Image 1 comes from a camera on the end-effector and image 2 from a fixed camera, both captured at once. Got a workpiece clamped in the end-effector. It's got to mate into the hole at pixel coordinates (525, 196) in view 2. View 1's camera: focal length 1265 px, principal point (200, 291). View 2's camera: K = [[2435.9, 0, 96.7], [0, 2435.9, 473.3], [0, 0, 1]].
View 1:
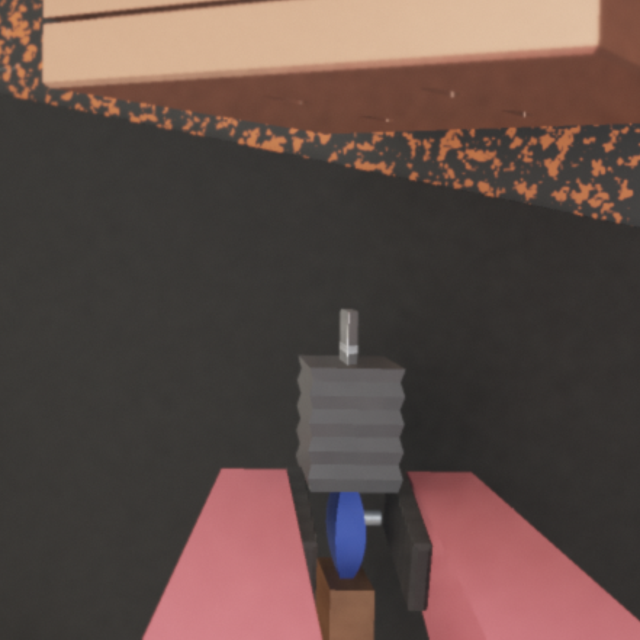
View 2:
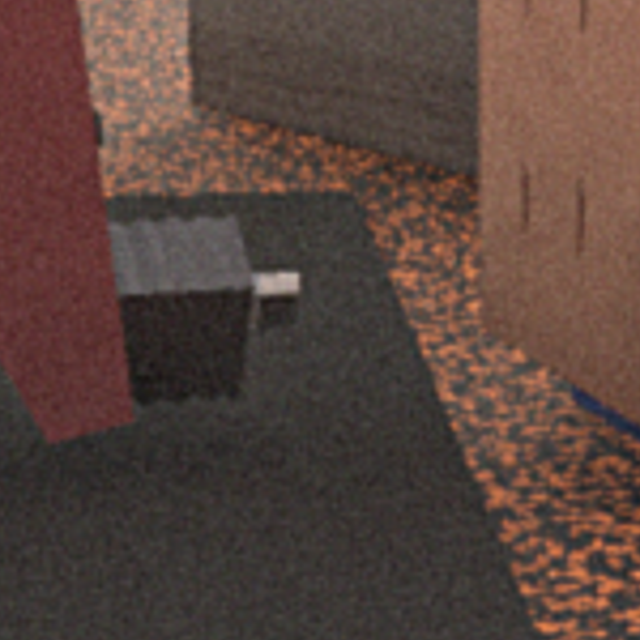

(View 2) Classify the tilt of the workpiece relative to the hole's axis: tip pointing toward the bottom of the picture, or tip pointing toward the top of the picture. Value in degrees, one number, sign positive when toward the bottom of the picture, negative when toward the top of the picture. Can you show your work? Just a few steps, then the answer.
Tip at (295, 303)
10 mm back along its center line: (181, 311)
If it were straight, that would be at (181, 311)
The difference has a component of 0.6 px toward the top of the picture
At about 11.76 px/mm, that's 0.6 / 11.76 = 0.1 mm
Its back end leans asin(0.1 / 10) = 1° that way, so its tip points toward the bottom of the picture
So: 1
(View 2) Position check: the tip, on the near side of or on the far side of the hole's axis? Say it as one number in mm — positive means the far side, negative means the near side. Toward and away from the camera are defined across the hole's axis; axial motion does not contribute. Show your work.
View 2: tip at (295, 303), hole at (525, 196)
View 1: tip at (350, 310), hole at (378, 118)
Let g be the gap along the axis, d the offset away from view 2's camera, and s the offset downward in view 2
s ≈ 7.7 mm
In view 2 it looks 19.8 mm out along the axis: 0.95 g + 0.32 d - 0.01 s = 19.8
In view 1 it looks -2.5 mm across the axis (right is positive): -0.82 d + 0.57 s = -2.5
Solving: g = 18.1 mm, d = 8.4 mm
So: 8.4
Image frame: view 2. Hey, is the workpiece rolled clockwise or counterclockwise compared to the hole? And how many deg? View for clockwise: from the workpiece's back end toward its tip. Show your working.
Across its tip, its midline runs from (291, 328) to (300, 277)
Matched to the hole, that would run from (296, 338) to (295, 268)
So it's rolled about 33° clockwise
So: clockwise, 33°
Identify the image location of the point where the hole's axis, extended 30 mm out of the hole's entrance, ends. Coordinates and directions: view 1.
(372, 446)
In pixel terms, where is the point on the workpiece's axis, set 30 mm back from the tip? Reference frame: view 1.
(343, 605)
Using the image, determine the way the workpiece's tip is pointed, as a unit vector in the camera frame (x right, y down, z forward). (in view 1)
[0.02, -1.00, -0.04]
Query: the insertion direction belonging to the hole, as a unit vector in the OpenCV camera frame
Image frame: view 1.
[0.01, -1.00, -0.04]
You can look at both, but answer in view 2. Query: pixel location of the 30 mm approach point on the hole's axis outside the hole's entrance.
(171, 219)
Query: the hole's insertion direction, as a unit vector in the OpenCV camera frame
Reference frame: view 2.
[0.99, -0.08, 0.15]
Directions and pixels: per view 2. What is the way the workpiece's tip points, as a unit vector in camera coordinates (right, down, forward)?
[0.99, -0.07, 0.15]
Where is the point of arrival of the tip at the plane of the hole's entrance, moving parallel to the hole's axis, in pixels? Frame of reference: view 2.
(499, 289)
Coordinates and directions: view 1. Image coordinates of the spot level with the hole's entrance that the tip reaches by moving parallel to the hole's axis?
(353, 129)
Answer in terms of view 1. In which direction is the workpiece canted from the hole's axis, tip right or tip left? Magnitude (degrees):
0°
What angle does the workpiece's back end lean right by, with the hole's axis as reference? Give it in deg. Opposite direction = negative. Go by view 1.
0
